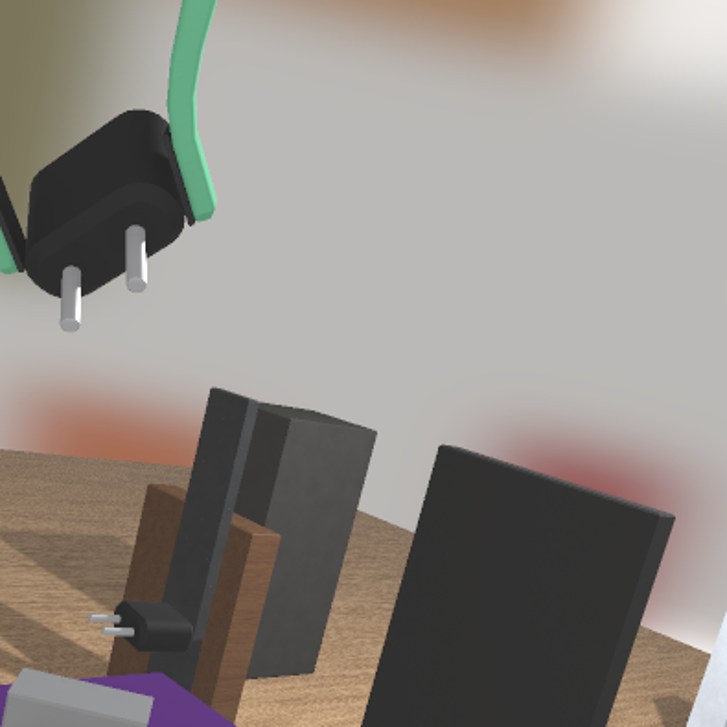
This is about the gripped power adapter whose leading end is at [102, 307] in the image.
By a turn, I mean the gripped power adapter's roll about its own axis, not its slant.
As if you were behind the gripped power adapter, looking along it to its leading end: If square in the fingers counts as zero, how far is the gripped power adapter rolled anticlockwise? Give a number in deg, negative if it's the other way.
-19.6

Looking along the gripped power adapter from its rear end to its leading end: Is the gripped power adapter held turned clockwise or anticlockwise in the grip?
Clockwise

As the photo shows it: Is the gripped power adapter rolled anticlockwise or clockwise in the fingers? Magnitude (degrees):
19.6° anticlockwise

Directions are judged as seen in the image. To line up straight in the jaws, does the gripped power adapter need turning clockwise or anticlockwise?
Clockwise

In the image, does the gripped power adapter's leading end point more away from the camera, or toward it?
Toward
